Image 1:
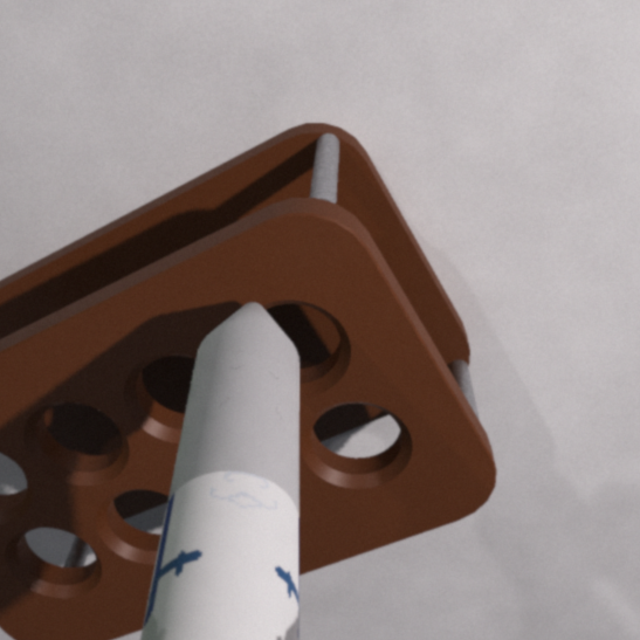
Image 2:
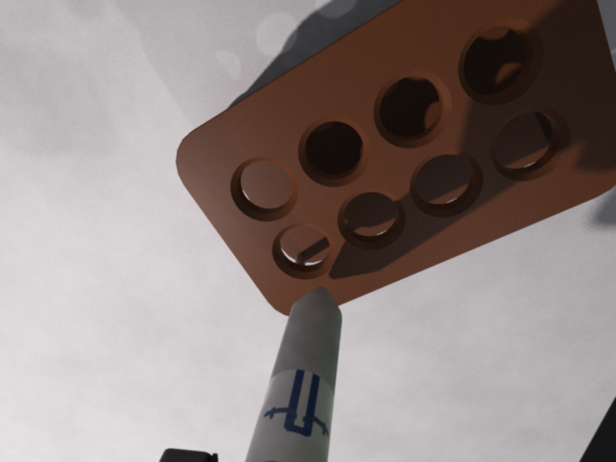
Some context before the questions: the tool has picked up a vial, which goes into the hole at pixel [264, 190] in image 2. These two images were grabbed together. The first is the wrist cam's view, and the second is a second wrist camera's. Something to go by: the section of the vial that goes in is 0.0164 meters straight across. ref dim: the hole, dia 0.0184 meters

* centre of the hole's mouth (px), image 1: (356, 446)
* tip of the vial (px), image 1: (252, 312)
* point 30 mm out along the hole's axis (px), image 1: (355, 571)
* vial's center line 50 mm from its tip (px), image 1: (229, 544)
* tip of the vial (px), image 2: (321, 291)
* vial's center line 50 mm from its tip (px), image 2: (297, 407)
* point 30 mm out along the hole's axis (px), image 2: (244, 230)
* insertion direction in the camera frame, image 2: [0.08, -0.43, 0.90]
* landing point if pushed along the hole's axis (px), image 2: (321, 282)
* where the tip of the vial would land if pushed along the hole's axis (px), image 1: (256, 295)
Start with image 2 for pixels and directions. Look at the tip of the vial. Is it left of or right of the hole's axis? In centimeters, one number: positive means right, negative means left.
2.6
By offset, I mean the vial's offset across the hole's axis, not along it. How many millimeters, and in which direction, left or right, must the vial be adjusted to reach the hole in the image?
26 mm, left
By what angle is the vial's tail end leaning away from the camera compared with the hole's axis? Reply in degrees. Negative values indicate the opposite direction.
-0.3
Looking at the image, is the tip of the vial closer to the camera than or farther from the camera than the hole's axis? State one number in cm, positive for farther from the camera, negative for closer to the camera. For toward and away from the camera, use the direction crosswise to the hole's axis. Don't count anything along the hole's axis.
2.9
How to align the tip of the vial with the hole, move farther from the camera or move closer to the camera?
closer
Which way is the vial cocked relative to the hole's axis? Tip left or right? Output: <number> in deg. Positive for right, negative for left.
3.8
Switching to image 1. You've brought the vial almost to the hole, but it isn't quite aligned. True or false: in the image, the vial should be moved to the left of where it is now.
False
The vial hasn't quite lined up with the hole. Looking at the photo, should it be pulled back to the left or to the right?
It should be pulled back to the right.
